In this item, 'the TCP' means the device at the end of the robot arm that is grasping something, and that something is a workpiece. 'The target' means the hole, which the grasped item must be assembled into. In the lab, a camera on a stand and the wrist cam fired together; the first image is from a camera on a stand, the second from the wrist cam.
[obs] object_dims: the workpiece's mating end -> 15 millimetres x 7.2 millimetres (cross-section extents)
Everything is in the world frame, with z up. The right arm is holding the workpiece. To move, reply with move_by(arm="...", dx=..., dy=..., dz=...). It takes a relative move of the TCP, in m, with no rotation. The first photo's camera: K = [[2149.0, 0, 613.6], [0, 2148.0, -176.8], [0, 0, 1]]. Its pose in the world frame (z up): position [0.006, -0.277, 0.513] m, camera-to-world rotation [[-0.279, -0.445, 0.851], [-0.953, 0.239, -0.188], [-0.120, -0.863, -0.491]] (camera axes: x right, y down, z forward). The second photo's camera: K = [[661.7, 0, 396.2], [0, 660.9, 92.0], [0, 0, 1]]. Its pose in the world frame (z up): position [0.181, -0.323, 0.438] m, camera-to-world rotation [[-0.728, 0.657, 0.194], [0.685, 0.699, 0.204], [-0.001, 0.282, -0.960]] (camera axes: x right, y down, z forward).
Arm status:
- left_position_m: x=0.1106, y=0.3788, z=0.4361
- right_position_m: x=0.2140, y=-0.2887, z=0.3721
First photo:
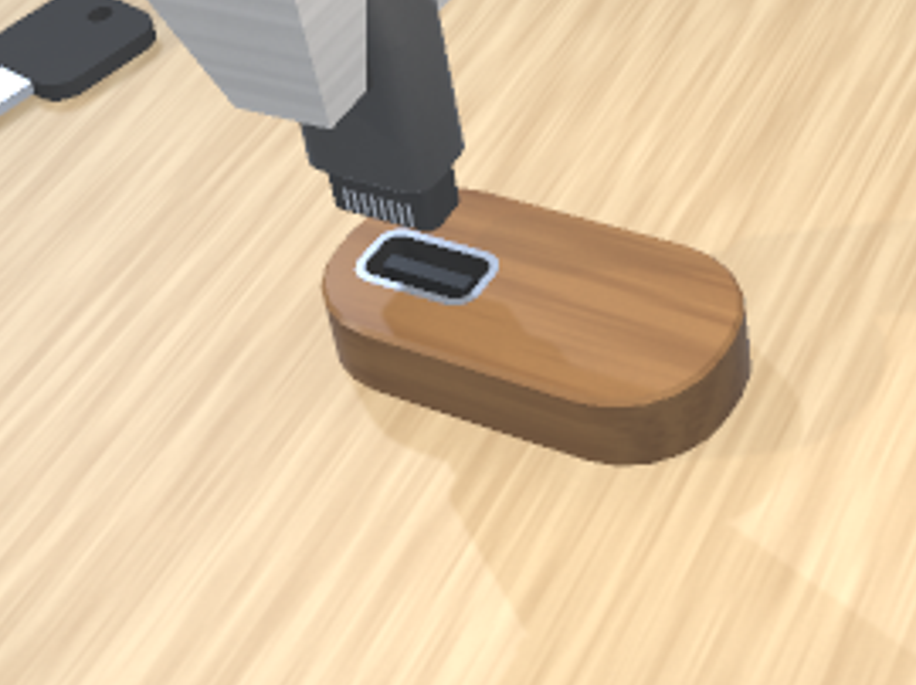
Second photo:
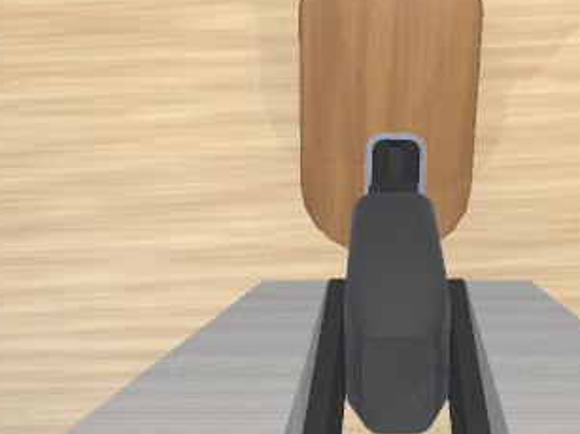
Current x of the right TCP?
0.2140 m
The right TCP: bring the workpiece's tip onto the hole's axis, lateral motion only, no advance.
move_by(arm="right", dx=-0.0021, dy=-0.0017, dz=0.0000)
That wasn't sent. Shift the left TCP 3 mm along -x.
move_by(arm="left", dx=-0.0030, dy=0.0000, dz=0.0000)
